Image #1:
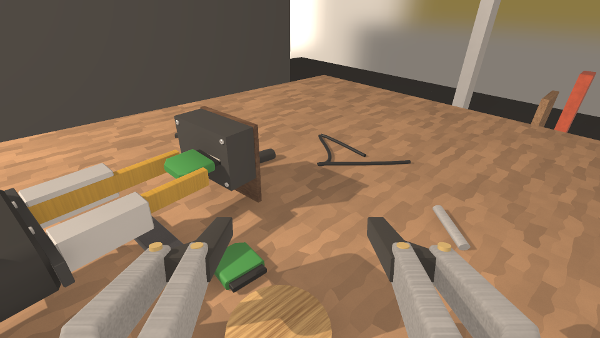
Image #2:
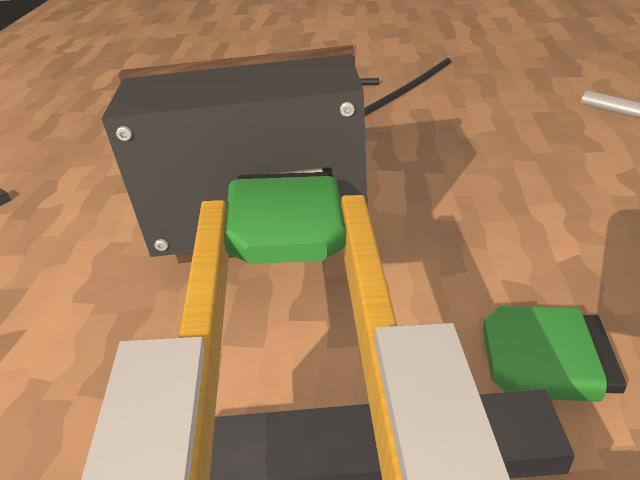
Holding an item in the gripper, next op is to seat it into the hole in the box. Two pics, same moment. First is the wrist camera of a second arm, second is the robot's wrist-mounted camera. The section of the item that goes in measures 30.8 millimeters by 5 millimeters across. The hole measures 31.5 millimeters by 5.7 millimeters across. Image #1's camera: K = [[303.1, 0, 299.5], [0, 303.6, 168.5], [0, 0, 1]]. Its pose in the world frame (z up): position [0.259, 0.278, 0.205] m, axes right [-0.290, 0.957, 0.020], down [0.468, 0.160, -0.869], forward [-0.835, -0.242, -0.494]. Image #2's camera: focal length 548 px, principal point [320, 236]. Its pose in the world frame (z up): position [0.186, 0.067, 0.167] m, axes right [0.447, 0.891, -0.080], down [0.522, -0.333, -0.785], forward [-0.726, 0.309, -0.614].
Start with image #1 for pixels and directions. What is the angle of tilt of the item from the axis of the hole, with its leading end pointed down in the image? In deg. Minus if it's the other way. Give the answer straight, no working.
0
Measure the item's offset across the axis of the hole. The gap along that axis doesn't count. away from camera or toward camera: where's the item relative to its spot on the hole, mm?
away from camera, 1.2 mm
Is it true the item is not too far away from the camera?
No
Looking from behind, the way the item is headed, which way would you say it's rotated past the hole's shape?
Clockwise.
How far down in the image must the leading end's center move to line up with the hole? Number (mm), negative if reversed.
0.8
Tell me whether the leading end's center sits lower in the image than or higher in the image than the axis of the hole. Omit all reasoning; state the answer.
Higher
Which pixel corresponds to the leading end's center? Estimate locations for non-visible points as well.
[209, 156]
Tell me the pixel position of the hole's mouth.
[210, 157]
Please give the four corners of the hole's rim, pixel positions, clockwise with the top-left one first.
[200, 150], [220, 159], [221, 165], [201, 155]
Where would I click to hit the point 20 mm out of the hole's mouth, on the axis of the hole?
[192, 164]
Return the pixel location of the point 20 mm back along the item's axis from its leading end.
[191, 164]
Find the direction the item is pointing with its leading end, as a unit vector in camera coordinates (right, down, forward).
[0.63, -0.37, 0.68]
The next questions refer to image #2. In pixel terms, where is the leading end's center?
[283, 179]
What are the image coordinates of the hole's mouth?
[287, 178]
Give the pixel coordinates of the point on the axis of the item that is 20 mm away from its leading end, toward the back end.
[284, 212]
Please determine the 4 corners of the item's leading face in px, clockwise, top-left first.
[237, 174], [327, 171], [327, 183], [238, 187]
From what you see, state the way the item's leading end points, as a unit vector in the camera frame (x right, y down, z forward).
[-0.08, -0.61, 0.79]
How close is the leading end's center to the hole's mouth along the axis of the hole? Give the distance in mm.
0.1 mm
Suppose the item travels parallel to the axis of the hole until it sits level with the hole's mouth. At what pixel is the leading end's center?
[283, 179]
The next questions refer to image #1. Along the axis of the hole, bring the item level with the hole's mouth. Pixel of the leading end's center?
[209, 156]
